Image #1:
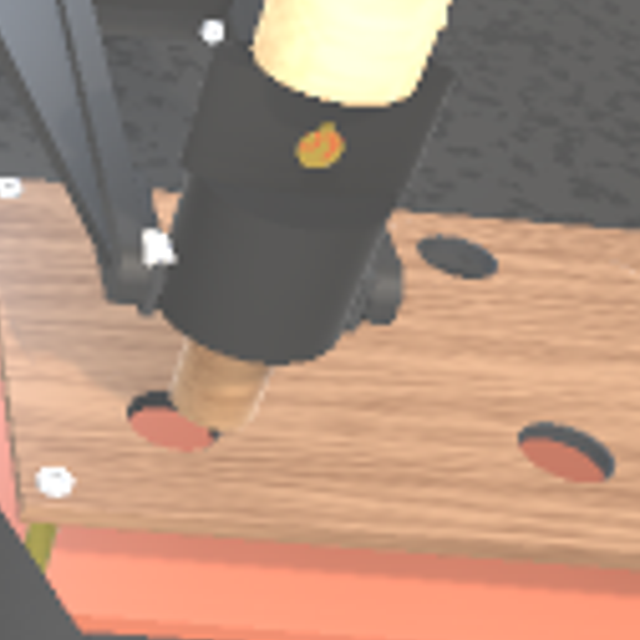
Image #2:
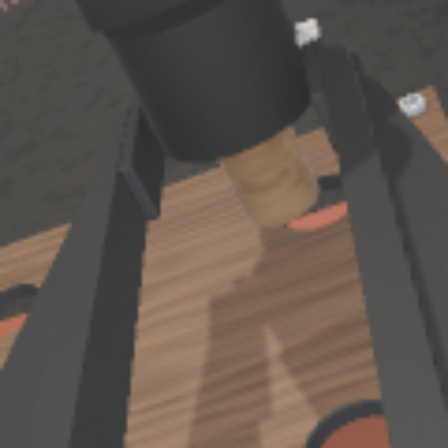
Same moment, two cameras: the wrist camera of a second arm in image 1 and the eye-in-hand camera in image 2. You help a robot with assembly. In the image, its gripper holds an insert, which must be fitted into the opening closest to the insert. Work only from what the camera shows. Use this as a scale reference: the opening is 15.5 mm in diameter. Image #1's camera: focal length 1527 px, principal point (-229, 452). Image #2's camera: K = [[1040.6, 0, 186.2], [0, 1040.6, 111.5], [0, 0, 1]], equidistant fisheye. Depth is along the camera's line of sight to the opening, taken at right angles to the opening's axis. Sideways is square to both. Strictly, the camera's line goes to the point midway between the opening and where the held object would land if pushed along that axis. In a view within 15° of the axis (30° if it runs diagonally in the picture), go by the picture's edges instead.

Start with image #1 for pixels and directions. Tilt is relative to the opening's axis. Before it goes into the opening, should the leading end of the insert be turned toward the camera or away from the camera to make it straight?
toward

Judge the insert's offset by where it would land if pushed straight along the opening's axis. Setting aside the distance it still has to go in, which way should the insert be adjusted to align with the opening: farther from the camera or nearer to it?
Nearer

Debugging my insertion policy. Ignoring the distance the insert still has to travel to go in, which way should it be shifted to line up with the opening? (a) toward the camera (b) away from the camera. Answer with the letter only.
a

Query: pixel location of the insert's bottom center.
(211, 402)

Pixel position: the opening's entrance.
(173, 420)

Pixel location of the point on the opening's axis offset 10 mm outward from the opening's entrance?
(188, 374)

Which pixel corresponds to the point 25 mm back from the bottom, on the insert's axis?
(253, 287)

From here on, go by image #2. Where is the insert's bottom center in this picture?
(283, 203)

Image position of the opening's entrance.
(318, 201)

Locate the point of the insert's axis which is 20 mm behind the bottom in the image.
(242, 118)

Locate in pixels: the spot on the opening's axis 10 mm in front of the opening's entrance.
(299, 161)

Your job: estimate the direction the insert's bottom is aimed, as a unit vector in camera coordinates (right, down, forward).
[0.41, 0.82, 0.41]

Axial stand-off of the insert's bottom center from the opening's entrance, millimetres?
3.3 mm

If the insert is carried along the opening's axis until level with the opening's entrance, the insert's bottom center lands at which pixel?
(289, 216)

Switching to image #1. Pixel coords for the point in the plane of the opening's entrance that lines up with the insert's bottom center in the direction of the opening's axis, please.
(206, 417)

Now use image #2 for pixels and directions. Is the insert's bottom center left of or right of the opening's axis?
left
